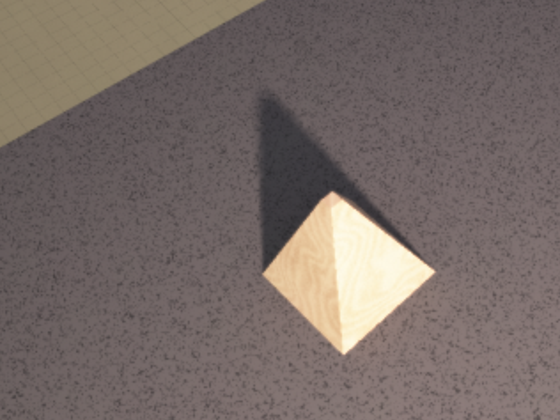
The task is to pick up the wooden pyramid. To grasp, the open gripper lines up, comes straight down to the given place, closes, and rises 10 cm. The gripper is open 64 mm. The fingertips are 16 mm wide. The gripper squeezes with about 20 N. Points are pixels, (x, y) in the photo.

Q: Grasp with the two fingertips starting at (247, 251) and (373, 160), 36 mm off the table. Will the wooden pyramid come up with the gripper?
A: Yes.
